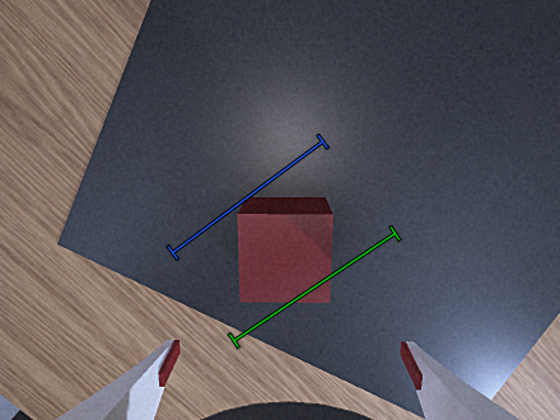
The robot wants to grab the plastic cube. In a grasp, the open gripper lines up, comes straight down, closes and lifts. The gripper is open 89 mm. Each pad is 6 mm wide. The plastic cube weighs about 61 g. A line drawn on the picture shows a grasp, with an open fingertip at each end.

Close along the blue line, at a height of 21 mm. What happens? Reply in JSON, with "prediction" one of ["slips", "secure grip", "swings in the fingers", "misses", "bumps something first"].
{"prediction": "slips"}
